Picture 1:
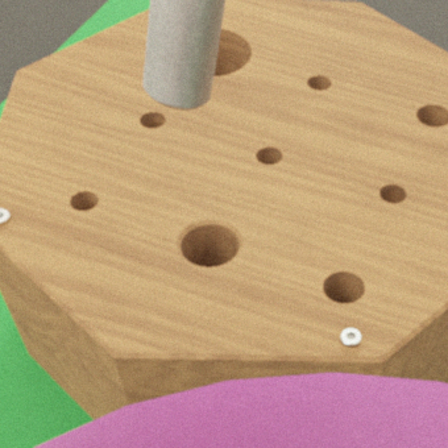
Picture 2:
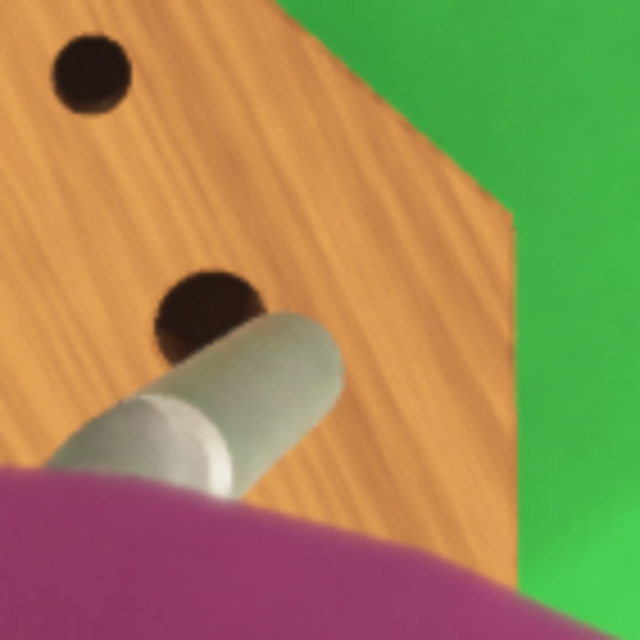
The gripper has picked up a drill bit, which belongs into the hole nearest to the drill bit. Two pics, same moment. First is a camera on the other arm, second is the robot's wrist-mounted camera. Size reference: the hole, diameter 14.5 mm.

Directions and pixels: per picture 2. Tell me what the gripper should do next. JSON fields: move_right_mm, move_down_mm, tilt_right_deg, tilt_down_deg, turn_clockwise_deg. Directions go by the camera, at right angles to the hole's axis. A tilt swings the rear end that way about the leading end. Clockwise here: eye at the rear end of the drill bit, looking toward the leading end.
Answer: {"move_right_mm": -4.9, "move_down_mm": 2.0, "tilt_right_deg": 15, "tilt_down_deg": 1, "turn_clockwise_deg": 0}
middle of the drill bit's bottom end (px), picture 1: (176, 96)
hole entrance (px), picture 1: (209, 242)
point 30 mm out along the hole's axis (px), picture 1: (198, 142)
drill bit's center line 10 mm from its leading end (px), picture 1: (182, 46)
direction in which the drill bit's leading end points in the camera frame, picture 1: [-0.25, 0.66, 0.71]
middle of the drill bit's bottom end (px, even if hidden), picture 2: (284, 370)
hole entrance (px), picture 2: (212, 327)
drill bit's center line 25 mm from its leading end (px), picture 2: (238, 406)
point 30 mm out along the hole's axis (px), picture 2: (228, 365)
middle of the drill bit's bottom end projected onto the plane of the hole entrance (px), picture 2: (252, 311)
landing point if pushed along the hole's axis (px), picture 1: (198, 256)
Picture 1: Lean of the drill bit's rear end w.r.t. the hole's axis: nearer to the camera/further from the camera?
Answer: further
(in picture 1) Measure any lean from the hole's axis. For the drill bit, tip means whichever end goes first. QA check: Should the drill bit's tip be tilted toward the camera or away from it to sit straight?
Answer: The tip should be tilted 7.2° away from the camera.
